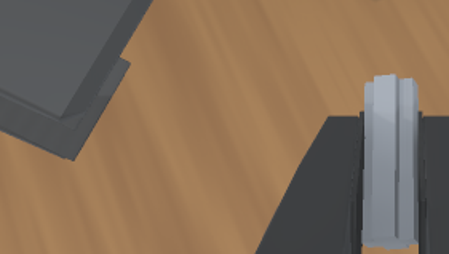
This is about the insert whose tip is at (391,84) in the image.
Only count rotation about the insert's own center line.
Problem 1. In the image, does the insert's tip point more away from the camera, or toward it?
away

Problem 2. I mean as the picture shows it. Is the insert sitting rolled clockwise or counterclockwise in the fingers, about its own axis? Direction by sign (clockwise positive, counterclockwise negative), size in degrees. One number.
-15.2

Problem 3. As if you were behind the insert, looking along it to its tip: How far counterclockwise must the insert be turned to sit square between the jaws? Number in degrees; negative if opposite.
-15.2
